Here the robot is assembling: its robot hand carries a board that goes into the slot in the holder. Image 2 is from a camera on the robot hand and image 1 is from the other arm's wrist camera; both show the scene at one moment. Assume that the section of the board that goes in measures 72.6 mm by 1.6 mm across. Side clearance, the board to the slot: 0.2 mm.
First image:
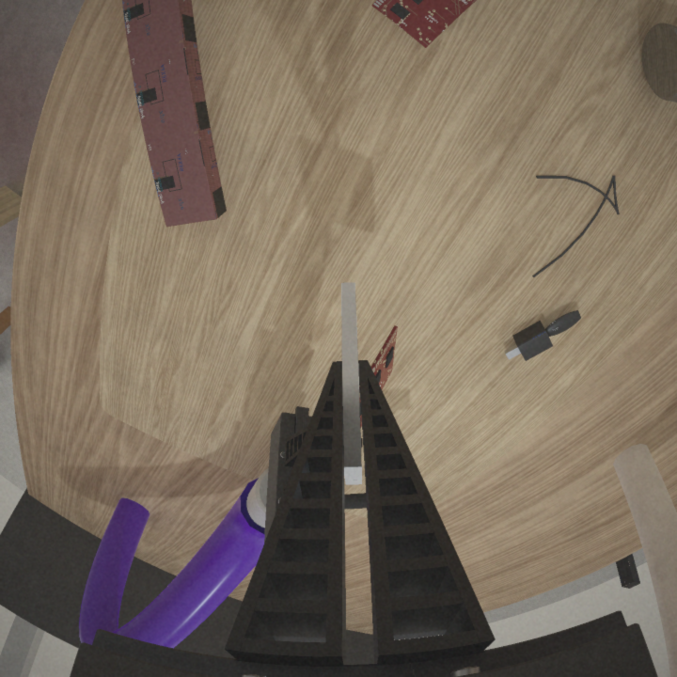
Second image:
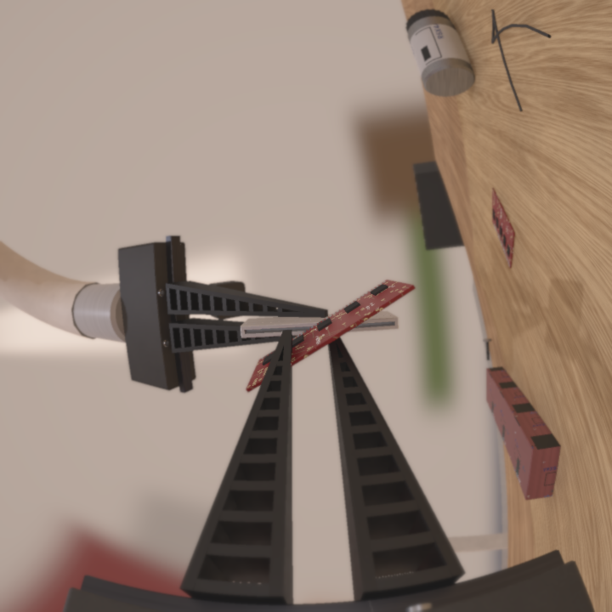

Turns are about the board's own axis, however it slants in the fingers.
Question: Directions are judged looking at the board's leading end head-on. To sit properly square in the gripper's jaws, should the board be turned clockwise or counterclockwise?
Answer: Counterclockwise
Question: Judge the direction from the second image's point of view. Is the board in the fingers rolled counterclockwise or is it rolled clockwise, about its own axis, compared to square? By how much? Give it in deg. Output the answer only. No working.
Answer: Counterclockwise, 29°
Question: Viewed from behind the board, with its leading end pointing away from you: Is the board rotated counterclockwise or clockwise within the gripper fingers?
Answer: Counterclockwise
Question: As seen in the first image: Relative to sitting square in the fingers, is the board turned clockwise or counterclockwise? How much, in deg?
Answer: Clockwise, 29°
